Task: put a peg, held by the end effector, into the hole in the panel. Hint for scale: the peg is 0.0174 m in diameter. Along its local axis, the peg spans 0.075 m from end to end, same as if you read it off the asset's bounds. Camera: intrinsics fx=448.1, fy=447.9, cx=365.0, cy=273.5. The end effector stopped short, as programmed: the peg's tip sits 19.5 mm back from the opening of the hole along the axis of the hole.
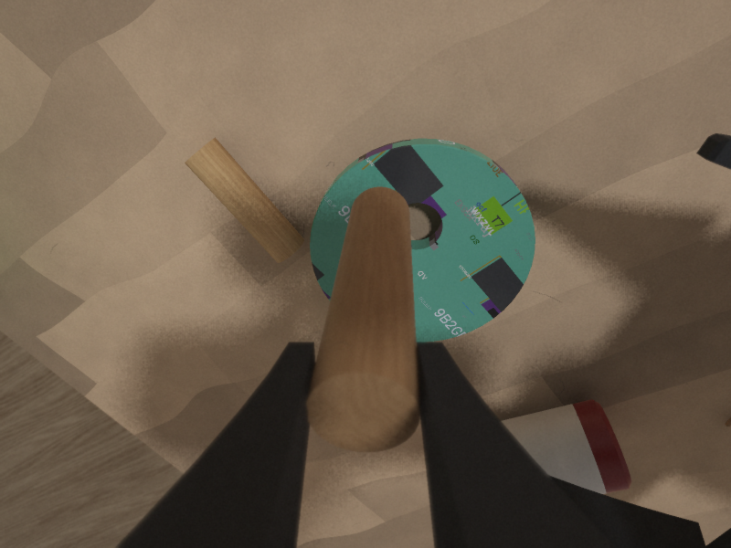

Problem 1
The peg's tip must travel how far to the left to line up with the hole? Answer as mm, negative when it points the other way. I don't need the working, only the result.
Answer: -11.7
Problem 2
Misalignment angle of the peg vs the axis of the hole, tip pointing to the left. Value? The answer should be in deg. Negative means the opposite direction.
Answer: +0.7
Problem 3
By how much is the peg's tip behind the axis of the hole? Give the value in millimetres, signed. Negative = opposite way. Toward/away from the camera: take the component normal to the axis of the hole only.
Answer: -12.8
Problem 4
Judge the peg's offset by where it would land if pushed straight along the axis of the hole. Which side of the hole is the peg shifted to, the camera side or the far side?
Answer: The camera side, 12.8 mm.
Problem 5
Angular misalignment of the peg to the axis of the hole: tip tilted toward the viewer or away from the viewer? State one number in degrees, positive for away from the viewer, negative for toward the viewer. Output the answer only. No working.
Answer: 0.0
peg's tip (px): (380, 214)
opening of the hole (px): (416, 226)
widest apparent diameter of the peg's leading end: 59 px
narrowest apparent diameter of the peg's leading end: 54 px
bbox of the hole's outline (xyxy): [391, 202, 442, 249]
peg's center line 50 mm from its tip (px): (371, 315)
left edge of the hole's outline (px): (391, 226)
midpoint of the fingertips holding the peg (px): (365, 356)
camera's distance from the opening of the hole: 15.7 cm
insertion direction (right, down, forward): [0.08, -0.52, 0.85]
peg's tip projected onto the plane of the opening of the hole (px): (383, 191)
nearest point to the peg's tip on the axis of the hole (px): (418, 253)
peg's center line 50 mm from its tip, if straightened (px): (368, 315)
